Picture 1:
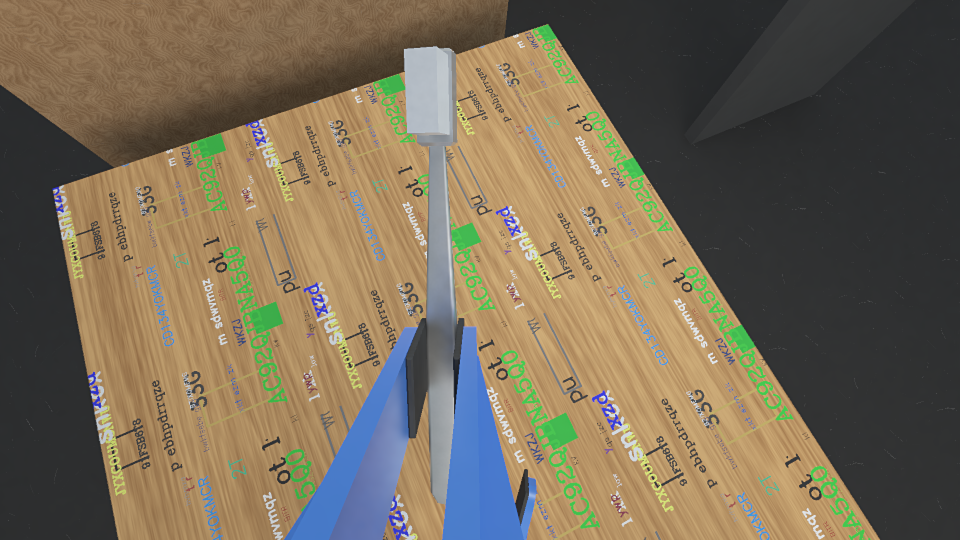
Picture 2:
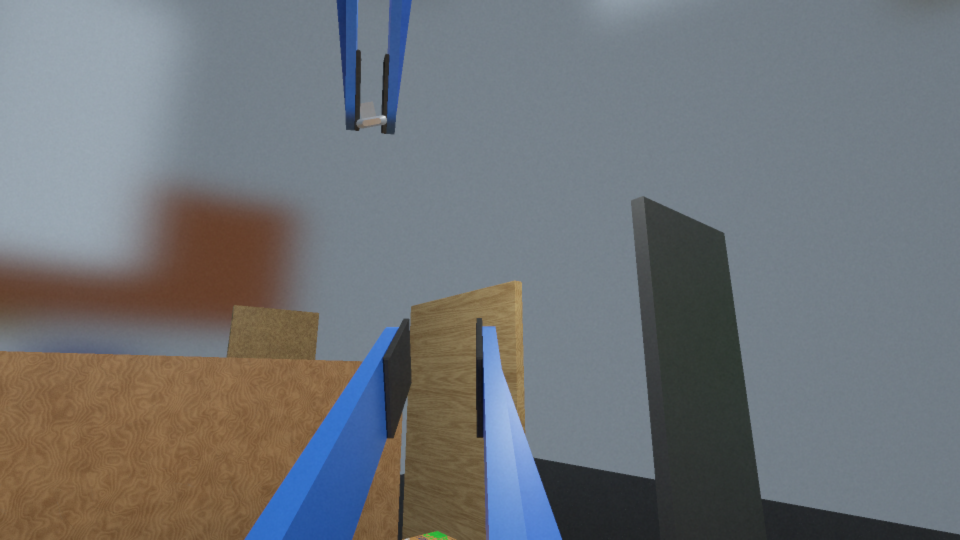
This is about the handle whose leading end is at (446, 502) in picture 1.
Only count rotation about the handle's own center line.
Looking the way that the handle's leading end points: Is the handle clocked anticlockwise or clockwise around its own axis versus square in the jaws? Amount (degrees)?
15.4 degrees clockwise

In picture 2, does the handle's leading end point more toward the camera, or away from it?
toward

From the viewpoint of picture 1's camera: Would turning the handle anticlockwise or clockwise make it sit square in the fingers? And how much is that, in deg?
15.4 degrees anticlockwise

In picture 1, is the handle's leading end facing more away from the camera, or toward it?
away
